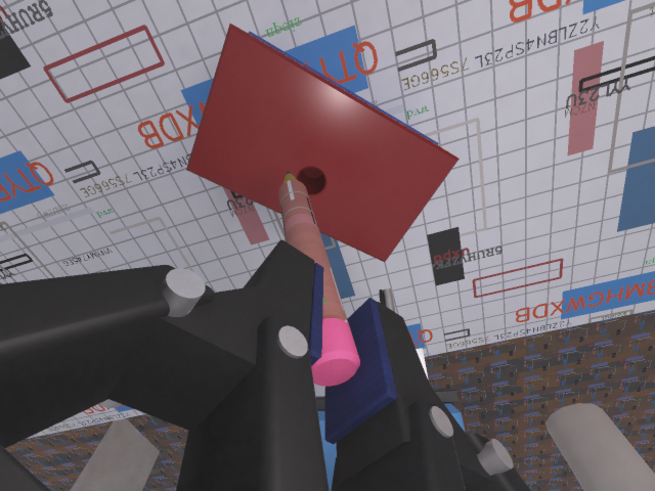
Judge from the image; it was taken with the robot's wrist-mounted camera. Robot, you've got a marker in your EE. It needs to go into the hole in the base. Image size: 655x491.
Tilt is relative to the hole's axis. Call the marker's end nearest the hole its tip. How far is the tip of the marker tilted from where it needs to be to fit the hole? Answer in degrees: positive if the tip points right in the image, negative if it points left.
-13°

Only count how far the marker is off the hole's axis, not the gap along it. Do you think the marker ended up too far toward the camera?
Yes

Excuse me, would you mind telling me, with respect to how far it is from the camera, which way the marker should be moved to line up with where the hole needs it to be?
Farther from the camera

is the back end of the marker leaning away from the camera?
yes

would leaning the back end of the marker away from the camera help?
no

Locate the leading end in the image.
[288, 172]

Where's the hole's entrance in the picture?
[311, 182]

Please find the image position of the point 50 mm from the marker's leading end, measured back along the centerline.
[302, 233]

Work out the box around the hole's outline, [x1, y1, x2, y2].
[296, 167, 325, 195]

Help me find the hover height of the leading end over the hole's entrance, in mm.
18.3 mm

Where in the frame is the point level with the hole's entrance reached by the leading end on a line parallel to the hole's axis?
[292, 162]

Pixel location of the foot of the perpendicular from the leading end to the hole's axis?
[309, 193]
